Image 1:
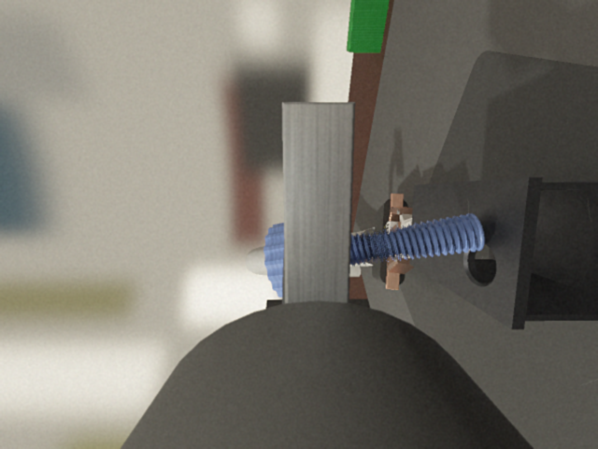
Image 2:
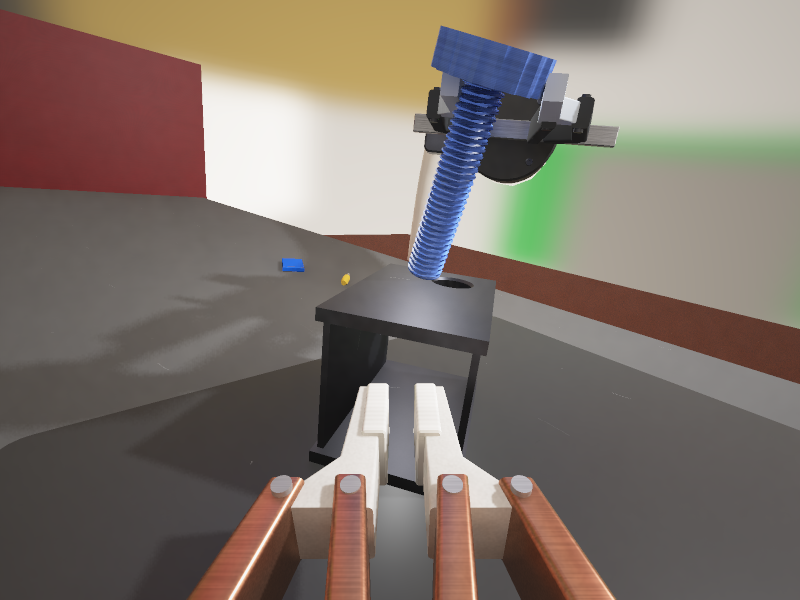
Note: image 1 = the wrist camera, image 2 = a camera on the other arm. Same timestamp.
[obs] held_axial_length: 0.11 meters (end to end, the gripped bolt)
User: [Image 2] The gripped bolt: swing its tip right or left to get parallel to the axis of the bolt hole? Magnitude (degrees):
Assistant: 10° right
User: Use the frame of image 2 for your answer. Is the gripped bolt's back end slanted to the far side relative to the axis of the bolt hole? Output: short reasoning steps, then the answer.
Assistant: If it were straight, the gripped bolt would be seen about 78° from end-on
It's seen about 59° from end-on
Its back end leans 78 - 59 = 19° to the near side, so its tip points to the far side
Answer: no
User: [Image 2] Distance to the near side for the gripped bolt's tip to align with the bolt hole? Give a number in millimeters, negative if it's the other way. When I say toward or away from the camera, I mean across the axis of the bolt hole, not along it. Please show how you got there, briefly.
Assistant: Image 2: tip at (423, 270), bolt hole at (452, 282)
Image 1: tip at (476, 231), bolt hole at (478, 263)
Let g be the gap along the axis, d the offset away from image 2's camera, and s the offset to the right in image 2
s ≈ -16.9 mm
In image 2 it looks 4.3 mm out along the axis: 0.97 g + 0.23 d + 0.01 s = 4.3
In image 1 it looks -0.8 mm out along the axis: 0.81 g - 0.58 d + 0.09 s = -0.8
Solving: g = 3.7 mm, d = 3.9 mm
Answer: 3.9
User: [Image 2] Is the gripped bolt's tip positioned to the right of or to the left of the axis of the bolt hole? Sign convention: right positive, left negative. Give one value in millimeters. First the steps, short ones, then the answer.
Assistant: Tip at (423, 270), bolt hole at (452, 282)
Gap along the axis ≈ 3.7 mm
Pushed straight in, it lands at (423, 276)
Its miss has a component of 30.0 px left
Scale that way ≈ 1.77 px/mm
Offset = 30.0 / 1.77 = 16.9 mm
Answer: -16.9
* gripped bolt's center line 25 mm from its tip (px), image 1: (423, 239)
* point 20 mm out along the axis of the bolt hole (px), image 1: (440, 263)
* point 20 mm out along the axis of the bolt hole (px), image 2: (458, 247)
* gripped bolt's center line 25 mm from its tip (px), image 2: (436, 232)
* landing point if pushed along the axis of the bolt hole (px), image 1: (483, 231)
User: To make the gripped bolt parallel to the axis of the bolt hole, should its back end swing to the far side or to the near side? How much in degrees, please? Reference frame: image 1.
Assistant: 19° to the near side
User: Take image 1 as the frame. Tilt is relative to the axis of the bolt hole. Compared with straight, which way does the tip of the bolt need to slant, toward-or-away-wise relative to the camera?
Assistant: Away from the camera
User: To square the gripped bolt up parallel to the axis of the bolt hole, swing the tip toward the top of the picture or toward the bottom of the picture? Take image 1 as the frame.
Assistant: down
